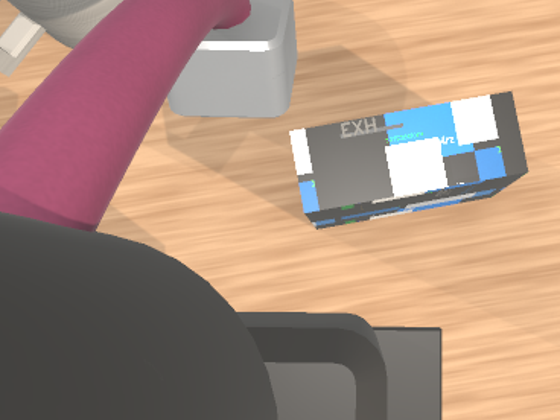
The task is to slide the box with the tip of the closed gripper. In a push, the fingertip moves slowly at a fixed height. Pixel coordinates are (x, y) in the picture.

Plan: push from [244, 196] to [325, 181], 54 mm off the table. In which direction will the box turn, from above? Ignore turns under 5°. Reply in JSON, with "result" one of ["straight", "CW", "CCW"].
{"result": "straight"}
